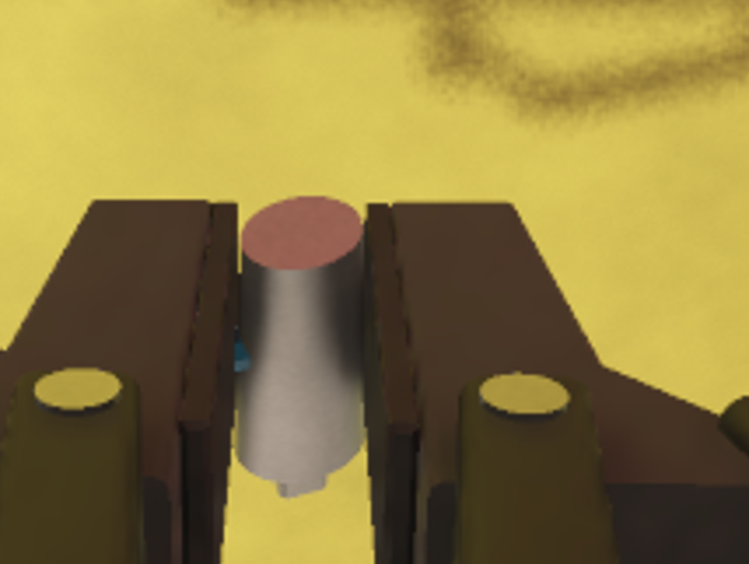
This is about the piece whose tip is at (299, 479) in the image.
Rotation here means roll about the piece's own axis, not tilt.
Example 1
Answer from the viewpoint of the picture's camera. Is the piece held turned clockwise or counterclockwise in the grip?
counterclockwise
